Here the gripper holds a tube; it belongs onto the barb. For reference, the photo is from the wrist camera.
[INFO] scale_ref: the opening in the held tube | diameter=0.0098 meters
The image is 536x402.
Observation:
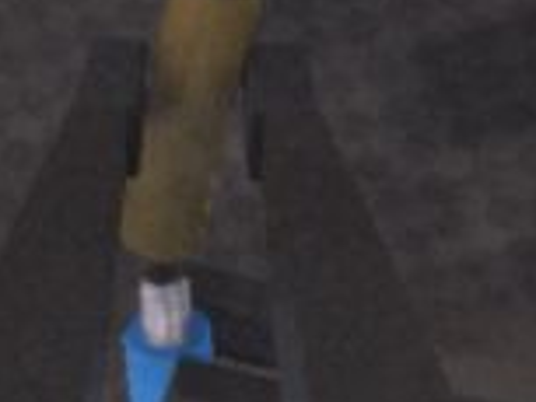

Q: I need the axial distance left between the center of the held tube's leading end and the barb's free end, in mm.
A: 7 mm

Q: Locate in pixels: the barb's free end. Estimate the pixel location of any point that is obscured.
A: (162, 273)

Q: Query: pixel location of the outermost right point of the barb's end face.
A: (183, 271)

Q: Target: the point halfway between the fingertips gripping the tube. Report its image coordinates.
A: (195, 75)

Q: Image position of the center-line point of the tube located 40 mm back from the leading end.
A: (205, 38)

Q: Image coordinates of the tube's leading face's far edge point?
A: (157, 209)

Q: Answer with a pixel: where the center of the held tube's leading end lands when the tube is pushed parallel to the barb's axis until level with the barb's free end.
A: (162, 267)

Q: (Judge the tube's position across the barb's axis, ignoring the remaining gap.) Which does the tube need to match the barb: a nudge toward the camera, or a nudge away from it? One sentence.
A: It needs a nudge toward the camera.

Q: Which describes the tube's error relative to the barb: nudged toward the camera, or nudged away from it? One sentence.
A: It's nudged away from the camera.

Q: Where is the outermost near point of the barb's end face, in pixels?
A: (164, 286)

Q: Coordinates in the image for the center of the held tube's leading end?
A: (159, 234)

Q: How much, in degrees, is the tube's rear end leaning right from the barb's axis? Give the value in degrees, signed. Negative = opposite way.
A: 15

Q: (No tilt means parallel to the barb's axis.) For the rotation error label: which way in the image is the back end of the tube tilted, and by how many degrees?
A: Right, 15°
